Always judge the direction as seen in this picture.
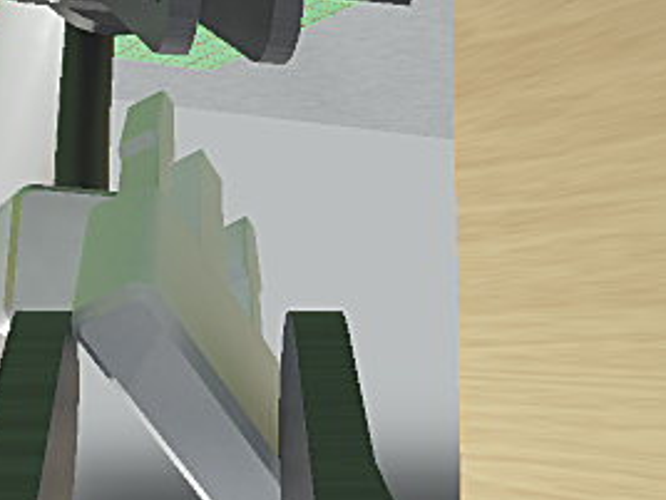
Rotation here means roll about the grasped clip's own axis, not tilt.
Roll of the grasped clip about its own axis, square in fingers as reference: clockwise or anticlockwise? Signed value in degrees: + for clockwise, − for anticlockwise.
-31

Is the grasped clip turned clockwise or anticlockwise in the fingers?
Anticlockwise
